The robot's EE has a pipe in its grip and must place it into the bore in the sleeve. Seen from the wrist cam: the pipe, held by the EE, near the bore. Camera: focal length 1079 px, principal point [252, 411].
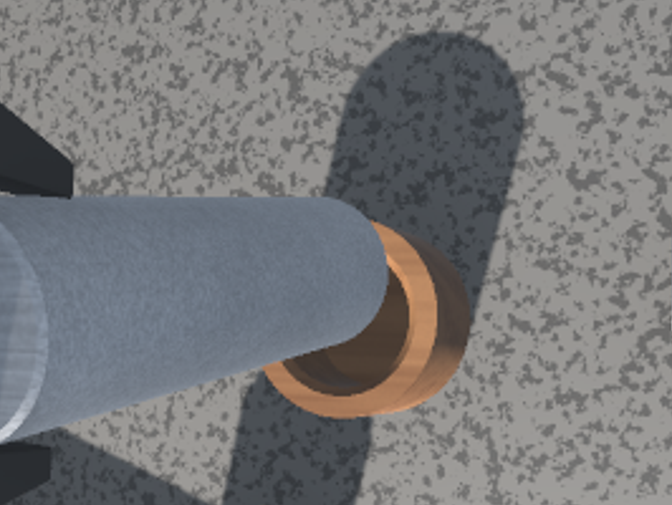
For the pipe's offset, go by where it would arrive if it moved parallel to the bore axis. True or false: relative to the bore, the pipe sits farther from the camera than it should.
False

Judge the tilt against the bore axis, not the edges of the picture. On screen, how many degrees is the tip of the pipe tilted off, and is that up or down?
8°, up

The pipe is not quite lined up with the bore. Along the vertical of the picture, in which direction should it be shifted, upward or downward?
Downward

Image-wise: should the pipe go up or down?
Down

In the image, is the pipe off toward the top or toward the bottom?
Top
